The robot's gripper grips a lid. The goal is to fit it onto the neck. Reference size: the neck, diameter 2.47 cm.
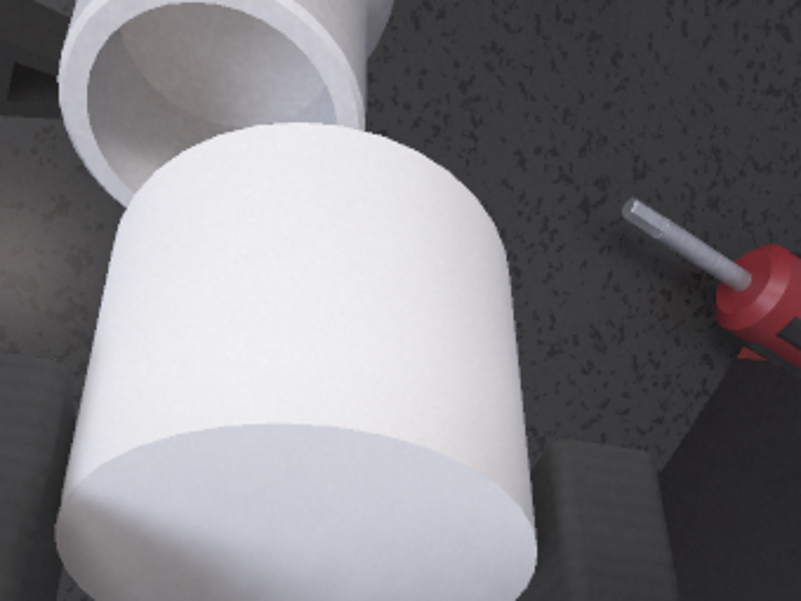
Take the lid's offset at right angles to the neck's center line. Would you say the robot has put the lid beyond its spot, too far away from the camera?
Yes
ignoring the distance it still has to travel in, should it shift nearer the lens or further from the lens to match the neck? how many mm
nearer the lens, 2 mm
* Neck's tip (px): (214, 130)
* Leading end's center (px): (313, 299)
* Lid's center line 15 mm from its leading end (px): (305, 459)
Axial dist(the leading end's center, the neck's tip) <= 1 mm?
No
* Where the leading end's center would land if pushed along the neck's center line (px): (320, 165)
